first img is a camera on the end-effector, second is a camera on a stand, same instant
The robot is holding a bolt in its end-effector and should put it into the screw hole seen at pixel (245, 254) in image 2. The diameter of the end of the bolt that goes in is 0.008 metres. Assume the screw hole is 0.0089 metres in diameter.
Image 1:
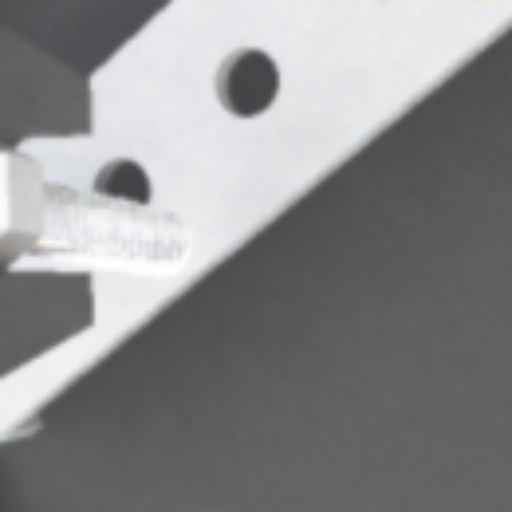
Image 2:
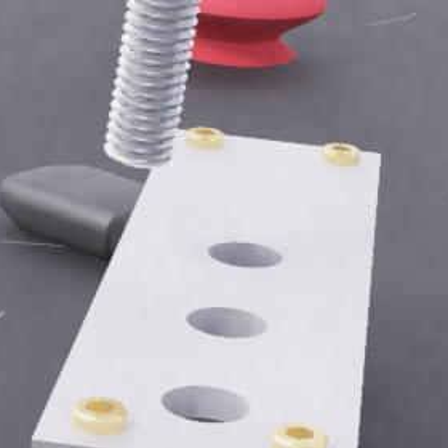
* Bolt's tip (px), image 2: (138, 155)
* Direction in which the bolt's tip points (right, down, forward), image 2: [-0.16, 0.85, 0.50]

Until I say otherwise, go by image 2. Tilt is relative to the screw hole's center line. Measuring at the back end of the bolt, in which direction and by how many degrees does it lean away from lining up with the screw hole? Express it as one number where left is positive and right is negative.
-4.7°
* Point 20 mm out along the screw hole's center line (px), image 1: (38, 188)
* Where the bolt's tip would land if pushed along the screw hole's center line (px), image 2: (129, 258)
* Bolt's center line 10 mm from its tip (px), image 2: (152, 71)
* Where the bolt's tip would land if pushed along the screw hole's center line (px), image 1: (209, 242)

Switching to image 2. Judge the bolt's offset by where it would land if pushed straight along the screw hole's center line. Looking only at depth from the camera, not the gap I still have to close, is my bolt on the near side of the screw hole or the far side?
It's on the near side.

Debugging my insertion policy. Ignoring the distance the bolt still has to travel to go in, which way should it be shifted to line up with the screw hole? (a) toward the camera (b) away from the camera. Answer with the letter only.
b
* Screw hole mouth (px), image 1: (121, 191)
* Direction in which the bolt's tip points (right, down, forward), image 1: [0.52, 0.13, 0.85]
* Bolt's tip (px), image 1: (163, 244)
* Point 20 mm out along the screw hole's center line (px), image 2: (263, 88)

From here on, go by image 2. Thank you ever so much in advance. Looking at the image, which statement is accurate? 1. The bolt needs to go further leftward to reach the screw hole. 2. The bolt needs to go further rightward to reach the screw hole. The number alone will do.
2

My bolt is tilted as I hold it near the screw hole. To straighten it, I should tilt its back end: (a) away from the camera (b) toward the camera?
a

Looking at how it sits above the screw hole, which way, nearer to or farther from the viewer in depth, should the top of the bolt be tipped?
Away from the viewer
